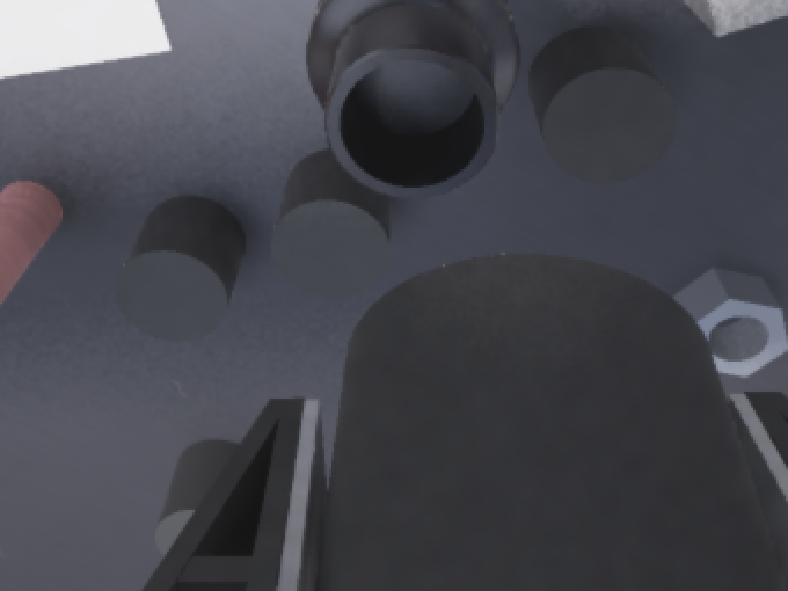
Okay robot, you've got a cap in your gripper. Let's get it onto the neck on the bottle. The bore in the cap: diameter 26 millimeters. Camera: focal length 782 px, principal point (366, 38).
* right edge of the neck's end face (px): (497, 120)
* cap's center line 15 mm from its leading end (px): (539, 568)
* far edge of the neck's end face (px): (418, 197)
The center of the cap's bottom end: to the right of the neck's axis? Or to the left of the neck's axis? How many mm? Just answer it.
right, 10 mm
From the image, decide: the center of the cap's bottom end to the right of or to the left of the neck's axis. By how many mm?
right, 10 mm
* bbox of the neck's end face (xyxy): [327, 48, 496, 197]
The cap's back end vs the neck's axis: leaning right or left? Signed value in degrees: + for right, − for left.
-3
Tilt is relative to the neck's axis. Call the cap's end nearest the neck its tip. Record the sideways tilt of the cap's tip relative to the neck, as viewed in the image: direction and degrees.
Right, 3°
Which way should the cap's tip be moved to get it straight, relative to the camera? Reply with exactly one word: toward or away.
away
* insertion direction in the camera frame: [0.06, -0.39, 0.92]
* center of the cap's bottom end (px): (523, 377)
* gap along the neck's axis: 44 mm
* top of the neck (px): (411, 126)
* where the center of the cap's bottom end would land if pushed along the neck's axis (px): (482, 126)
